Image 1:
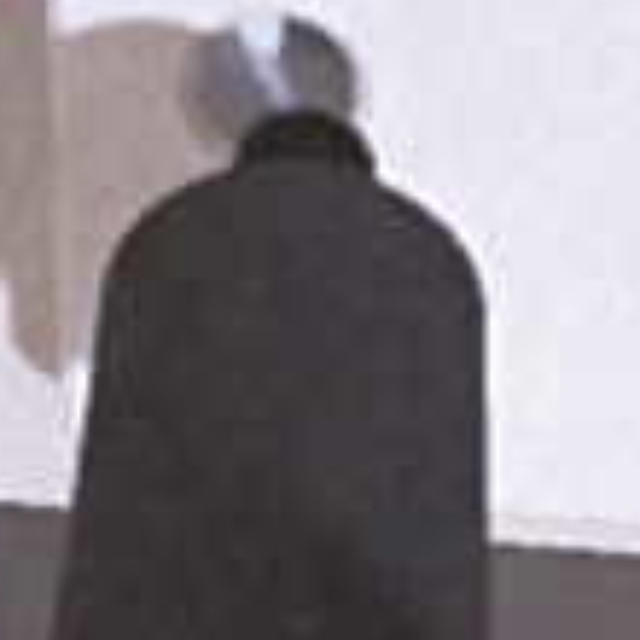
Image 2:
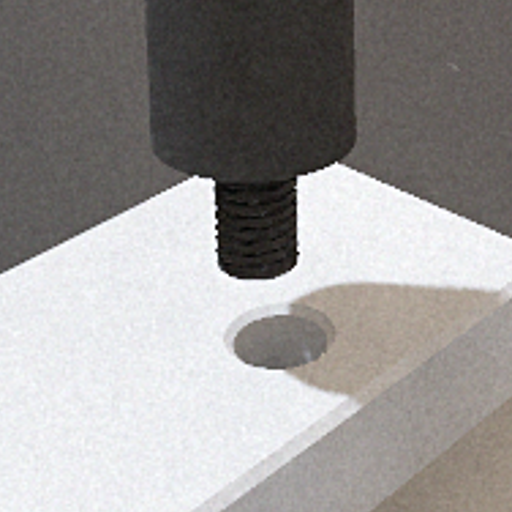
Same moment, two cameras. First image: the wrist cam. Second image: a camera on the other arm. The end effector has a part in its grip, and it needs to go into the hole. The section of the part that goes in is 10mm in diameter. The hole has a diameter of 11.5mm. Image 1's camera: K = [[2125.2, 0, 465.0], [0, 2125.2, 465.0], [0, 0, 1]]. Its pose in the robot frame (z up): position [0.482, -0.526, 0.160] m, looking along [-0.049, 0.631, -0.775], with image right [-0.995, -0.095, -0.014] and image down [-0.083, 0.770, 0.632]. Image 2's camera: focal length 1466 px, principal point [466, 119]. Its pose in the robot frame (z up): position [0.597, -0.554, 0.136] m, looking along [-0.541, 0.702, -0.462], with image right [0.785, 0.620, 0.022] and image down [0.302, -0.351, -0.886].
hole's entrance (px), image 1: [275, 95]
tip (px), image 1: [306, 166]
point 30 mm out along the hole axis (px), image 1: [233, 351]
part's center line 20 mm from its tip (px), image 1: [292, 361]
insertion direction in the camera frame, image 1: [0.01, -0.63, 0.77]
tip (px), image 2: [257, 262]
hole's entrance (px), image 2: [280, 335]
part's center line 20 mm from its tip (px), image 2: [253, 107]
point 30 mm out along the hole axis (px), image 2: [270, 115]
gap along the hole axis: 9.5 mm
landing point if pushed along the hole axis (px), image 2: [261, 327]
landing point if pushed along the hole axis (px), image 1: [316, 94]
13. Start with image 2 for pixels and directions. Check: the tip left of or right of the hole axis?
left
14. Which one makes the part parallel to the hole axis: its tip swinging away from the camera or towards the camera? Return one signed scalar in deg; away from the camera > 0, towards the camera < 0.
4
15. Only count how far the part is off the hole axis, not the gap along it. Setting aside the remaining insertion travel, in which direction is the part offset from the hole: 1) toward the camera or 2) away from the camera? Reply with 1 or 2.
2
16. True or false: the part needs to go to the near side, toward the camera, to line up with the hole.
True
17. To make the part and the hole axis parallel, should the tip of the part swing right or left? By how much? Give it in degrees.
right, 1°
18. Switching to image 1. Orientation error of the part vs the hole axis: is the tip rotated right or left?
left
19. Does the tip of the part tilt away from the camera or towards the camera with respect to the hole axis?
towards
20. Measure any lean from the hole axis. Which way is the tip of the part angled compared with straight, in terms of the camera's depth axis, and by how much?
Toward the camera, 3°
